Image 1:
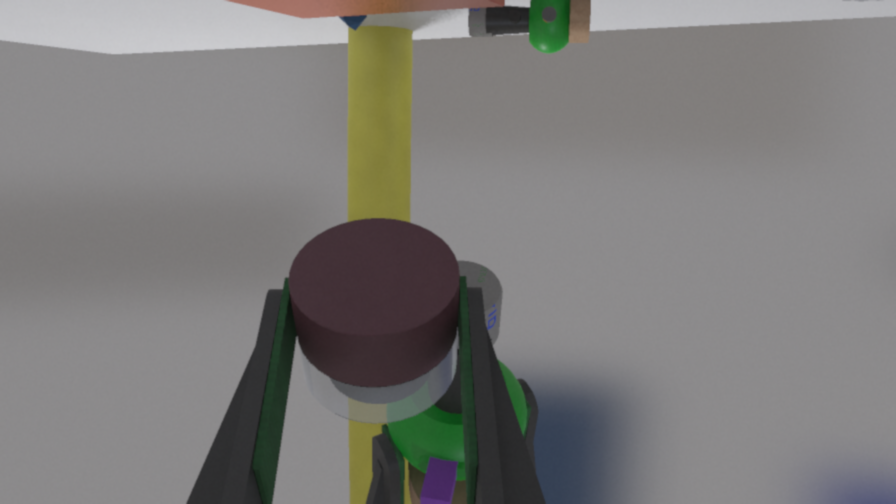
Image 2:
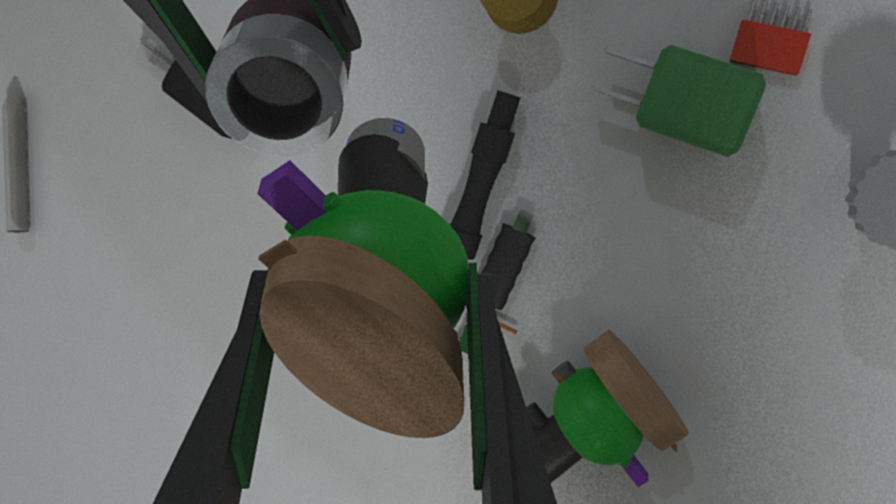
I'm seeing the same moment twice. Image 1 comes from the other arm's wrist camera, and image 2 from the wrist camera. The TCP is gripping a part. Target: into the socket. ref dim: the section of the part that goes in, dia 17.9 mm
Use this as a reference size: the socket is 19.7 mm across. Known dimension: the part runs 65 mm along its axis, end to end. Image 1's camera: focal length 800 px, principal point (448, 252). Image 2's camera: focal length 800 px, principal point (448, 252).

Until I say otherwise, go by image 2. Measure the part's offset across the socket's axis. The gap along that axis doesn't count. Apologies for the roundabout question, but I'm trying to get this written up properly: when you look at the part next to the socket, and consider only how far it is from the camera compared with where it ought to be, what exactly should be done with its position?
Move it closer to the camera

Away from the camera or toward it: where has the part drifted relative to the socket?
Away from it
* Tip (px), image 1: (461, 287)
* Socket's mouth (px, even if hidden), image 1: (380, 361)
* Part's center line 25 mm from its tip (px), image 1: (458, 362)
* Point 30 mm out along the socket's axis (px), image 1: (385, 449)
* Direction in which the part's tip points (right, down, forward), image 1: [0.02, -0.74, -0.67]
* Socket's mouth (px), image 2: (274, 99)
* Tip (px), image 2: (385, 150)
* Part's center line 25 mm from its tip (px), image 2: (380, 217)
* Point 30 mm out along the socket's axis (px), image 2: (250, 179)
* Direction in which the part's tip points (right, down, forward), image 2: [-0.02, -0.64, 0.76]
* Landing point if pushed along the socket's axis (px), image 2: (385, 148)
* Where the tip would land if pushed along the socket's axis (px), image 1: (461, 284)
